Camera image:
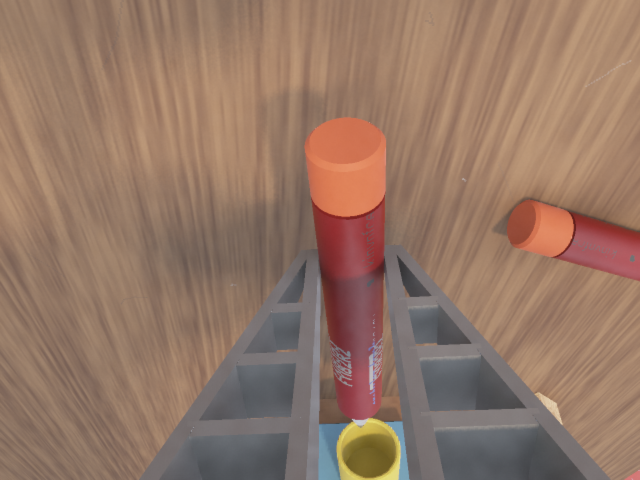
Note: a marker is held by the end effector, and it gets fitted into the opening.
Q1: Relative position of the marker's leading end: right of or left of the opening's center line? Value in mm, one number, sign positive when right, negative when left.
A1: -2.7
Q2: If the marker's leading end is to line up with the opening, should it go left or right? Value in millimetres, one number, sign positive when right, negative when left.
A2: 2.7
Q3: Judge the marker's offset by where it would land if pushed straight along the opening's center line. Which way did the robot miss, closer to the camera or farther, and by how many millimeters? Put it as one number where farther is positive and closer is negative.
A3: +1.4 mm
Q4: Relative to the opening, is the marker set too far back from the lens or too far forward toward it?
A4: Too far back from the lens, 1.4 mm.
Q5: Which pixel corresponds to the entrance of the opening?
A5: [368, 448]
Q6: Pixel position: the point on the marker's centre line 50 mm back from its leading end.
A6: [357, 363]
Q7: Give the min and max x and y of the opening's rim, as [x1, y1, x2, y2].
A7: [341, 421, 396, 476]
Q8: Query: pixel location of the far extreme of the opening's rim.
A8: [367, 421]
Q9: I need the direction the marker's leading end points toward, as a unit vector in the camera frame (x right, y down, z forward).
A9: [0.08, 0.64, 0.76]
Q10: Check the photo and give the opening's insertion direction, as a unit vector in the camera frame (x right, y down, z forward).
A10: [0.08, 0.64, 0.76]
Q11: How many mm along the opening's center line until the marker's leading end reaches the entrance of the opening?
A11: 20.3 mm
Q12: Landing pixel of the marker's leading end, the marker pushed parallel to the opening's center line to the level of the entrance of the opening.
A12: [361, 445]
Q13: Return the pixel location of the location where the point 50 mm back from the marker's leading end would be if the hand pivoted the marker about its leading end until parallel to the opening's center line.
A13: [357, 363]
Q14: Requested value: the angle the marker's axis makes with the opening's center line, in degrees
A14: 0°
